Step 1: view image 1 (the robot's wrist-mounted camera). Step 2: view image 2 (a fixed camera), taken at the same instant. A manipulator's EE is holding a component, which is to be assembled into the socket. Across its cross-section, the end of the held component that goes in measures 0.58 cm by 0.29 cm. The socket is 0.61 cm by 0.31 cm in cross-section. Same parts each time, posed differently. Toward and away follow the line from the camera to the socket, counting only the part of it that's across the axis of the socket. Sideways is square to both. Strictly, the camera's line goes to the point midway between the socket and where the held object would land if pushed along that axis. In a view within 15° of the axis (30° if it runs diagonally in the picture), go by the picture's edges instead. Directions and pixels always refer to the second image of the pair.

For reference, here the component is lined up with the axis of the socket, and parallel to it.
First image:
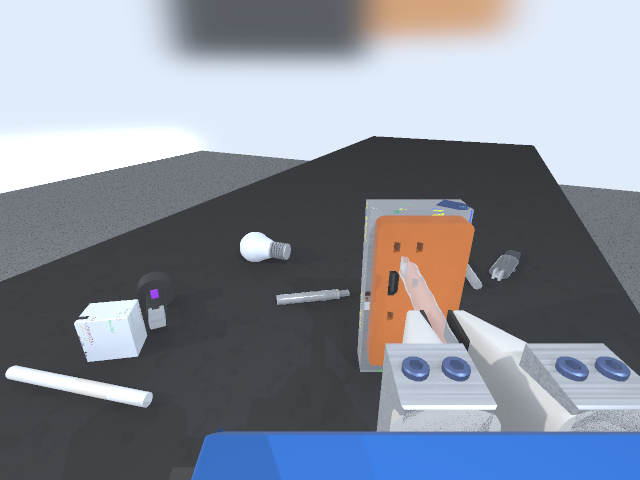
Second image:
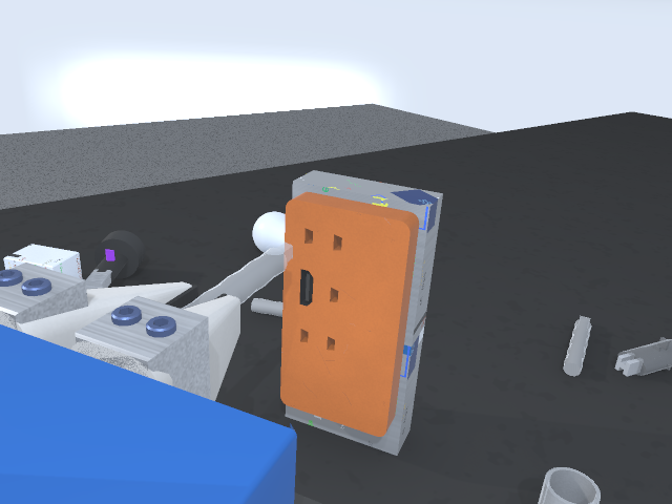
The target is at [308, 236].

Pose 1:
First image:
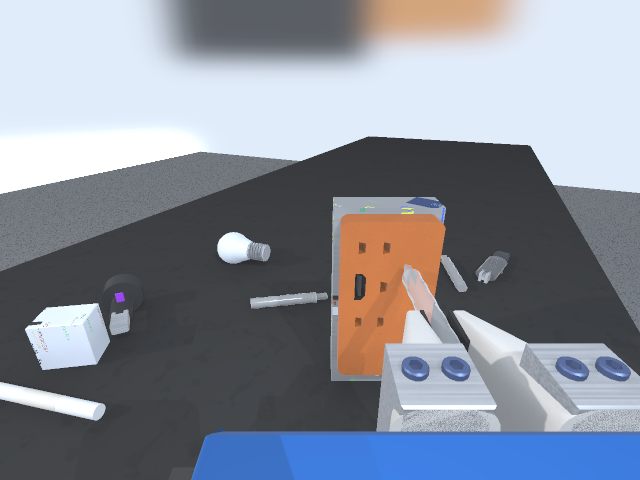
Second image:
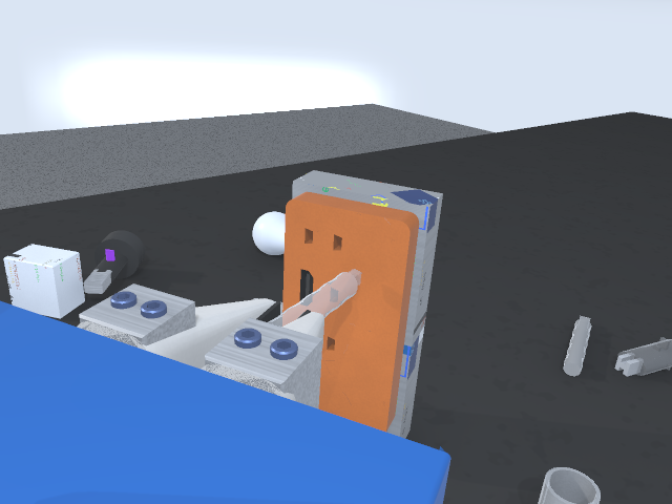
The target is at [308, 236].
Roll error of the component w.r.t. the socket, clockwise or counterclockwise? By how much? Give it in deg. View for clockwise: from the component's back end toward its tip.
0°

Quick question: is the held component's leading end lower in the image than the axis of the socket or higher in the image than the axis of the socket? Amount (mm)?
Lower, 22 mm

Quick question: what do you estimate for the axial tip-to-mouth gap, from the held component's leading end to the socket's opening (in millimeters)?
3 mm

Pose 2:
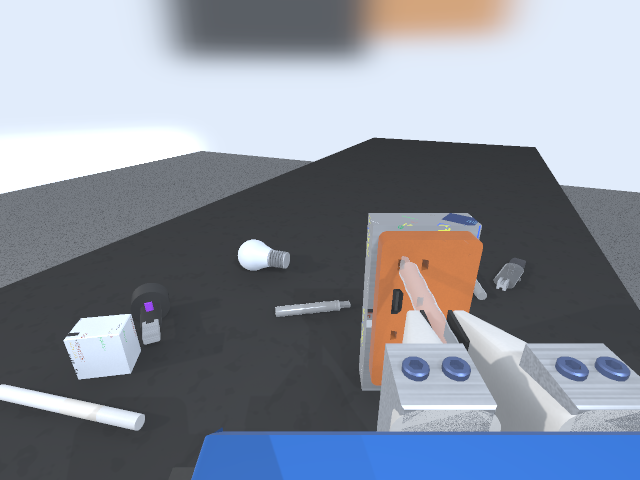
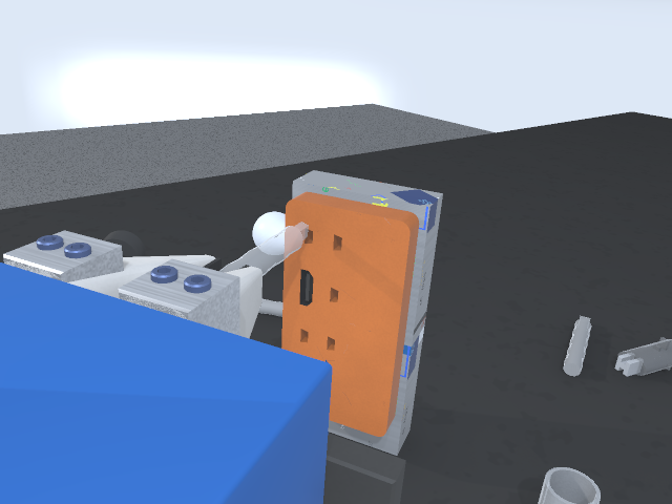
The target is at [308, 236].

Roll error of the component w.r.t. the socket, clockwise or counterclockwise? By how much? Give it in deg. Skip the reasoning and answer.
Clockwise, 6°

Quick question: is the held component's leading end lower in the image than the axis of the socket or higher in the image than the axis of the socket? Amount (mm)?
Higher, 3 mm

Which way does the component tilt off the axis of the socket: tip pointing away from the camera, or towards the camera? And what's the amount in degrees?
0°

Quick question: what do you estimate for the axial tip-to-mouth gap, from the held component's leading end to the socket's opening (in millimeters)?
4 mm

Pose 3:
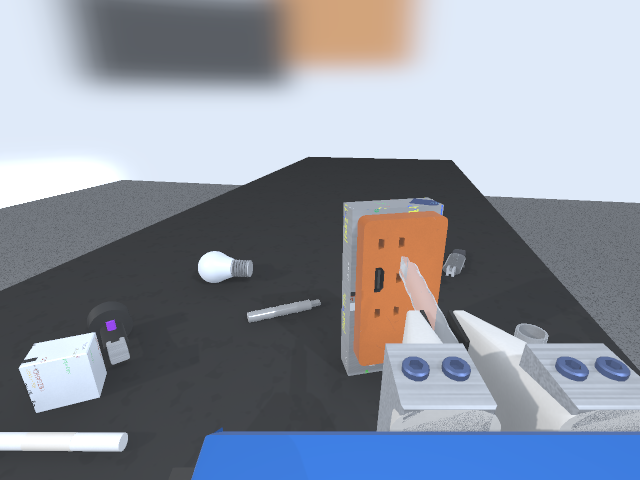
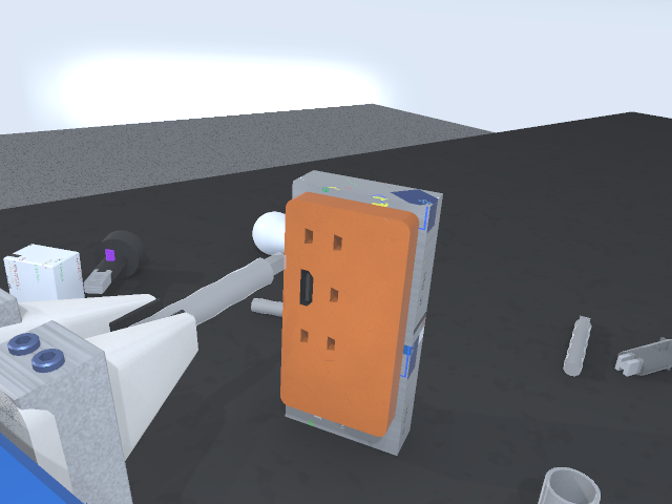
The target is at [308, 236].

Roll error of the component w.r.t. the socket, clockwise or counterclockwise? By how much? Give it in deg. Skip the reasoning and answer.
0°

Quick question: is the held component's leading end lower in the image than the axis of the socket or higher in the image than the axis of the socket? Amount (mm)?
Lower, 1 mm

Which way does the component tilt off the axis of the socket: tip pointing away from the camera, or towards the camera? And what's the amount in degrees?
Towards, 11°

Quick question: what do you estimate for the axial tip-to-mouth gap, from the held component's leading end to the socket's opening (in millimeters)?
23 mm

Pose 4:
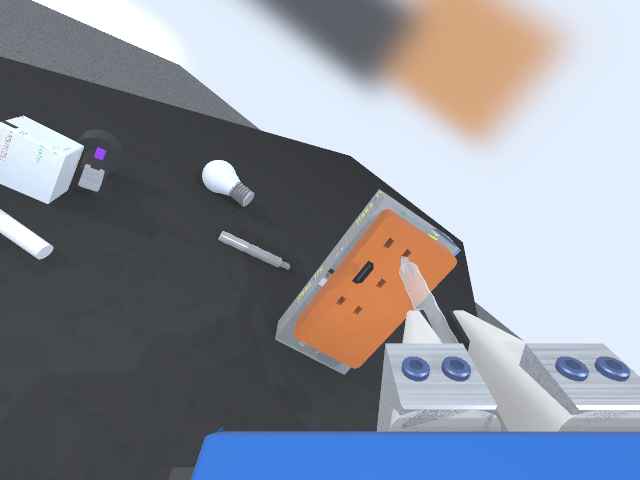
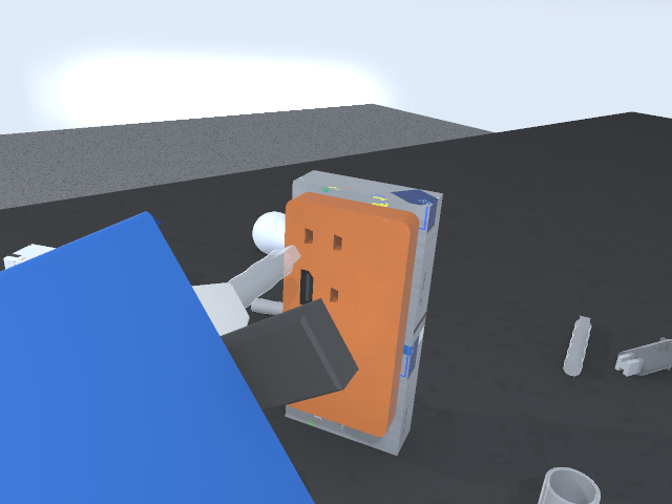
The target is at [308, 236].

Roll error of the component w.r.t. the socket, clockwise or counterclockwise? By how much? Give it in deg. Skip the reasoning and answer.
Counterclockwise, 39°

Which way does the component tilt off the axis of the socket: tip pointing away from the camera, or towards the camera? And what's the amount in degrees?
0°

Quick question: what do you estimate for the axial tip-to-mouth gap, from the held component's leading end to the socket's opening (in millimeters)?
18 mm
